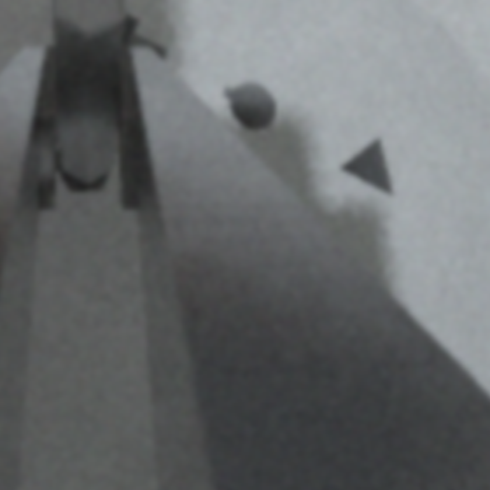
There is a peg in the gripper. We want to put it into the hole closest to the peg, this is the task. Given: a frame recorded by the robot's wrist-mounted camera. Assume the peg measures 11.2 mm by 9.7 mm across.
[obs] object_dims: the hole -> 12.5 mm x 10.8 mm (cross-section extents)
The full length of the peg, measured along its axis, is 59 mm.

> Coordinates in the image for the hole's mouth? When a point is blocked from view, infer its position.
[84, 162]
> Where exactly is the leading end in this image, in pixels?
[88, 155]
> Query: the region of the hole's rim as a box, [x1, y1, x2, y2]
[54, 133, 114, 192]
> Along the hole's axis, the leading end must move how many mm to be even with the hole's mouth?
Hard to tell when looking along the axis: about 0 to 6 mm. A look from the side would settle it.
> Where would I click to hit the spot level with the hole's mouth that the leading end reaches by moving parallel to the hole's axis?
[86, 158]
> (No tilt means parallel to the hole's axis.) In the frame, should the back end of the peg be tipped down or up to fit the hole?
down
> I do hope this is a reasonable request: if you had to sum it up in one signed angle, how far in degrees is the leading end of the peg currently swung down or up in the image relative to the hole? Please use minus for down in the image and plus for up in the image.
-7°
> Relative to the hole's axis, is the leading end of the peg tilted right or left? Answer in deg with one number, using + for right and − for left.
8
